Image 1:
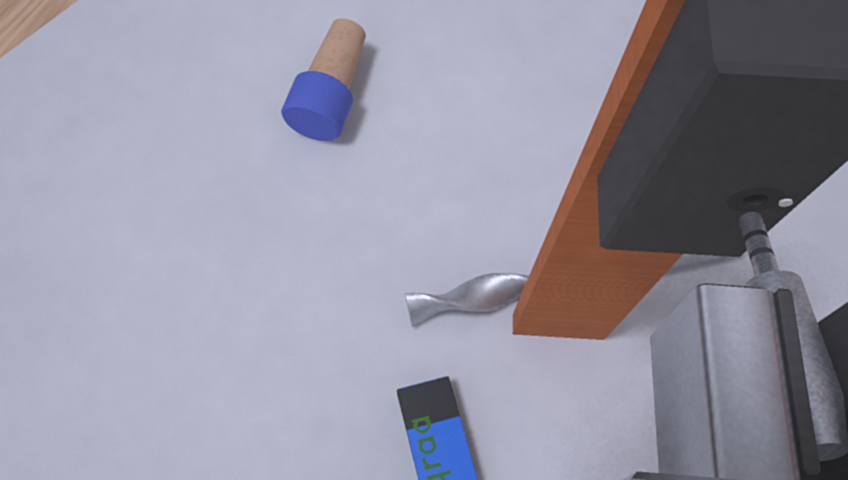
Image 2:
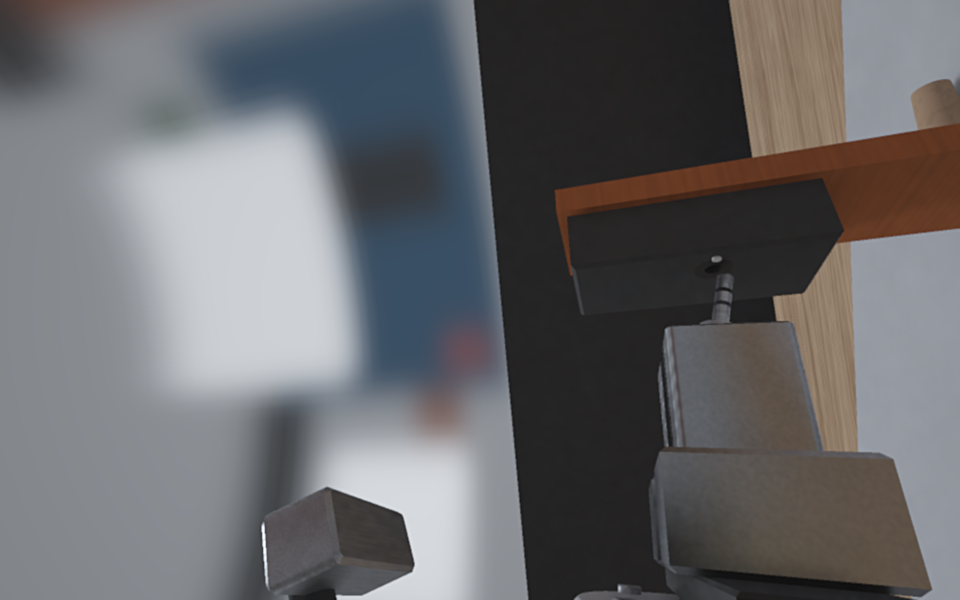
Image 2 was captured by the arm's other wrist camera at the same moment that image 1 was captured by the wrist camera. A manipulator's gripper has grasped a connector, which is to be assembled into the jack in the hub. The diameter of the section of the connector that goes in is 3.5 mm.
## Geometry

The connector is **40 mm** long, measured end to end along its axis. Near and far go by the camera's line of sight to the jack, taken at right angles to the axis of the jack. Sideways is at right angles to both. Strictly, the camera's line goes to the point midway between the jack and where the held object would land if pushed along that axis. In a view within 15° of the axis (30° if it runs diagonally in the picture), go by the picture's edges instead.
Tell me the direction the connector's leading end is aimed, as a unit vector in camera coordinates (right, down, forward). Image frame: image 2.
[0.30, -0.87, 0.39]
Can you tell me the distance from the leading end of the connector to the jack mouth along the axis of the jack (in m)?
0.0020 m
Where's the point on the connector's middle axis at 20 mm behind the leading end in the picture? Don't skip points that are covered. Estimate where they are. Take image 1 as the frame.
[782, 321]
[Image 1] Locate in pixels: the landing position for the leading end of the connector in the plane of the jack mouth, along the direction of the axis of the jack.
[747, 205]
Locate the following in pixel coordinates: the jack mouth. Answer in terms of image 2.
[713, 269]
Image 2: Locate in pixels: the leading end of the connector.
[725, 275]
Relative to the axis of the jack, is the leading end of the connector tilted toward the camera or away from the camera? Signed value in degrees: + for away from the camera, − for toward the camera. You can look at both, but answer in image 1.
15
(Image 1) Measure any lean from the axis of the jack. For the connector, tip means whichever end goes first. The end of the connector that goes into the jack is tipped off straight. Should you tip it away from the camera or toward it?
toward
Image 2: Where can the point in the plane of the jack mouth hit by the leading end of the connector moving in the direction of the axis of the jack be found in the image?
[723, 268]
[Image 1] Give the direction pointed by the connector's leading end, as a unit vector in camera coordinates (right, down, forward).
[0.04, -0.77, 0.64]
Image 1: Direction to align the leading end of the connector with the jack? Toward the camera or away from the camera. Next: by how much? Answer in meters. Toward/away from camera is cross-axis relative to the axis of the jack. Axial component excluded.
toward, 0.0020 m
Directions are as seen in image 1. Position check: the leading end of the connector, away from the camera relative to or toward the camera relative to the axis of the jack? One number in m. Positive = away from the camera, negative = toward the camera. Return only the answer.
0.0020
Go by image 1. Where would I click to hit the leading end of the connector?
[749, 216]
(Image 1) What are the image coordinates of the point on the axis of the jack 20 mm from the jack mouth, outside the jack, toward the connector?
[771, 320]
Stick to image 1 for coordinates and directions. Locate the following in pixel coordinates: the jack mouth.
[755, 199]
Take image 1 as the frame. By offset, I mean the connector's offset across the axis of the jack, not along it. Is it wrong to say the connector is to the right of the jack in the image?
Yes
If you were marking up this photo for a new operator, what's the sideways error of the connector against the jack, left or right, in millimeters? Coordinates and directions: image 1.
Left, 1.2 mm
